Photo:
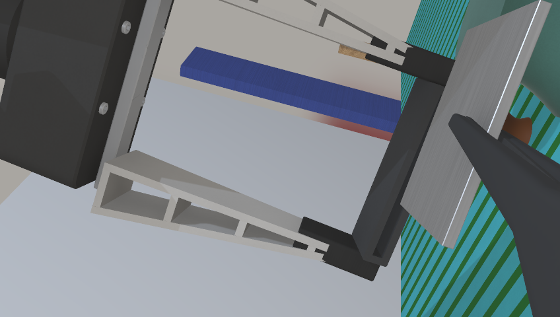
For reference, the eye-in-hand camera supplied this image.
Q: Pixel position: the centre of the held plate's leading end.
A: [436, 120]

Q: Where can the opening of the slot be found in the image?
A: [410, 179]

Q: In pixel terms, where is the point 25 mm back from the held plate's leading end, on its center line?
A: [457, 123]

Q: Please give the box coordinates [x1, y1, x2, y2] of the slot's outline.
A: [372, 94, 451, 258]

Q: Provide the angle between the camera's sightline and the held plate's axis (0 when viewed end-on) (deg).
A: 15.0

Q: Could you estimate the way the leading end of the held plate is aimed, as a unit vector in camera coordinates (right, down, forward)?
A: [0.03, -0.11, 0.99]

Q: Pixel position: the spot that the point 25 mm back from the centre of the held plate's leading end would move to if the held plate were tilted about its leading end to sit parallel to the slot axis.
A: [463, 134]

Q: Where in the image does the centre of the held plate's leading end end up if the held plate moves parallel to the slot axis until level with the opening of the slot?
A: [431, 117]

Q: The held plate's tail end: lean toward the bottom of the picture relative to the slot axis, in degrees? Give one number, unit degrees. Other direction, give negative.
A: -8.2

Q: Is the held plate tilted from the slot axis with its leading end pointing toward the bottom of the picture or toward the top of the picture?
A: down

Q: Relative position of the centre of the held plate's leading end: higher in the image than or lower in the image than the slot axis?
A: higher

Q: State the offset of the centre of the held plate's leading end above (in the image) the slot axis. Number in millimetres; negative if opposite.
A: 24.4

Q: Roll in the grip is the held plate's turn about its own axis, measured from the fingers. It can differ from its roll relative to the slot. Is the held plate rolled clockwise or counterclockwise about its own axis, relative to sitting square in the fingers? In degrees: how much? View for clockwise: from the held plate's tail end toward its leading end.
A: 0.4° clockwise

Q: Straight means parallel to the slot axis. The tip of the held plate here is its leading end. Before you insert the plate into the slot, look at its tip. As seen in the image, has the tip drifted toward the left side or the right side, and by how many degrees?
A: The right side, 4.3 degrees

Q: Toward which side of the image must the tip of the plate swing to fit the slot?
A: Left
